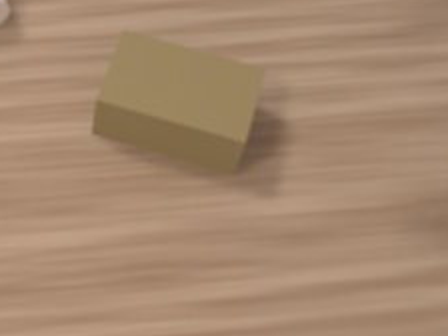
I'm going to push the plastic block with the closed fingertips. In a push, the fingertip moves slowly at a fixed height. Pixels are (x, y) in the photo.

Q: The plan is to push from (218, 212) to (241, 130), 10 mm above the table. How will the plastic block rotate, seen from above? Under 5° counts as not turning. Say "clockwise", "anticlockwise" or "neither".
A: anticlockwise

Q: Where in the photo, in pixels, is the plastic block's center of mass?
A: (177, 101)
